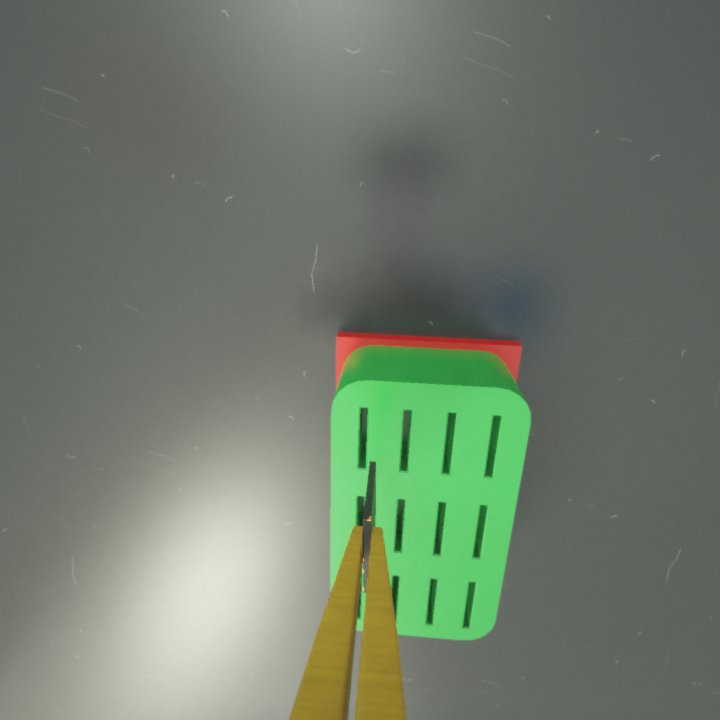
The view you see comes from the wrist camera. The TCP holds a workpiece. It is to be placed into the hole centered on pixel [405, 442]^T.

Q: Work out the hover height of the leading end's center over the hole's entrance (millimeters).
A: 12.9
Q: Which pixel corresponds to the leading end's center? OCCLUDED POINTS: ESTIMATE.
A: [372, 492]
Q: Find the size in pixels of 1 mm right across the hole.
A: 2.9
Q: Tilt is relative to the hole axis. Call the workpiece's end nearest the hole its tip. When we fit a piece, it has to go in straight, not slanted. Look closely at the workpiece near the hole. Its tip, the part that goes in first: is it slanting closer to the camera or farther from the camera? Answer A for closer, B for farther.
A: B
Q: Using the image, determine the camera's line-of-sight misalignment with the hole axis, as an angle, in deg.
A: 31
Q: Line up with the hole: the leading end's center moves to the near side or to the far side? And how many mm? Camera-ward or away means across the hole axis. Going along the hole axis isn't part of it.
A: 12.6 mm to the near side
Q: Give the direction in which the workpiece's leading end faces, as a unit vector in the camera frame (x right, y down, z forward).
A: [0.08, -0.29, 0.95]
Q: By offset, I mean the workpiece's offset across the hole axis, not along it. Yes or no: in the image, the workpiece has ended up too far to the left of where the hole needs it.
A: Yes
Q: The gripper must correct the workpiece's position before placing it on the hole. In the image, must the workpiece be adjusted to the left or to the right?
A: To the right
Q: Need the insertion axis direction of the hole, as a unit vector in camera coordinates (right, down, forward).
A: [0.08, -0.37, 0.93]
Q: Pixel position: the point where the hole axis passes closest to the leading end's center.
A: [406, 462]
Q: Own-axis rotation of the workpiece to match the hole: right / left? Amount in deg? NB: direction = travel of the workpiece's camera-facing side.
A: 2° right
